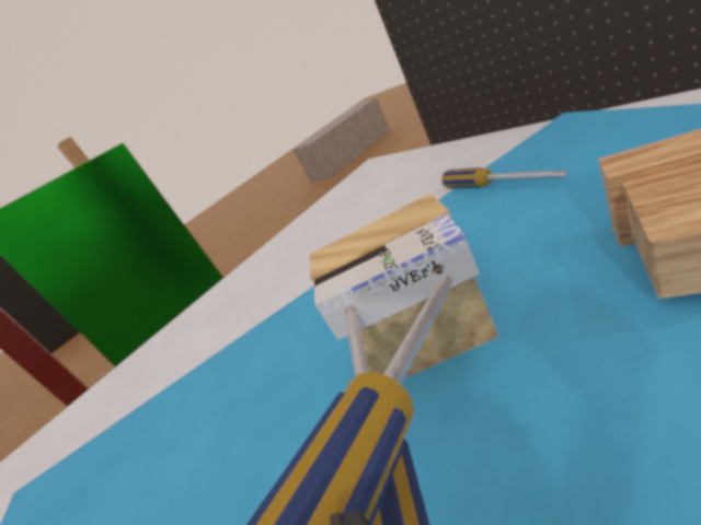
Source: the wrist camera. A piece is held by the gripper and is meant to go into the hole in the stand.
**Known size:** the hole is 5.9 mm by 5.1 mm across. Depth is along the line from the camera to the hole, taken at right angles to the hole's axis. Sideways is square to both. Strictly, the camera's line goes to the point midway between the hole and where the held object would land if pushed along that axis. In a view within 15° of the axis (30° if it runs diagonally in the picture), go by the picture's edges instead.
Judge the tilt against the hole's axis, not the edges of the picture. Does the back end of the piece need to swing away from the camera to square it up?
Yes
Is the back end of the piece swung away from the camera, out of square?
No
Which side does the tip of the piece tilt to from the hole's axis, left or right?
Right
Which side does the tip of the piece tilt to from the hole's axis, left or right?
Right
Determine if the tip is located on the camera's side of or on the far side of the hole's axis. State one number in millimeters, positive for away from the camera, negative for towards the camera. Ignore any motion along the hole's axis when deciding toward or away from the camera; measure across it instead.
-3
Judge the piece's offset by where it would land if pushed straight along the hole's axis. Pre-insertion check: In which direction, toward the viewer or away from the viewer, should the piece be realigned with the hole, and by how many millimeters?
Away from the viewer, 3 mm
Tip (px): [446, 280]
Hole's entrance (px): [437, 269]
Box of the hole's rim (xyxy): [431, 263, 444, 275]
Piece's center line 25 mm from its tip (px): [431, 308]
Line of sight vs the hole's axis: 31.6°
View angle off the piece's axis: 26.5°
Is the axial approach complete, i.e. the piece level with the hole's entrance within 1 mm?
No
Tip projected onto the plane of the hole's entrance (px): [435, 263]
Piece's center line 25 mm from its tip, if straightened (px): [468, 314]
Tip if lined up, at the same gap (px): [449, 286]
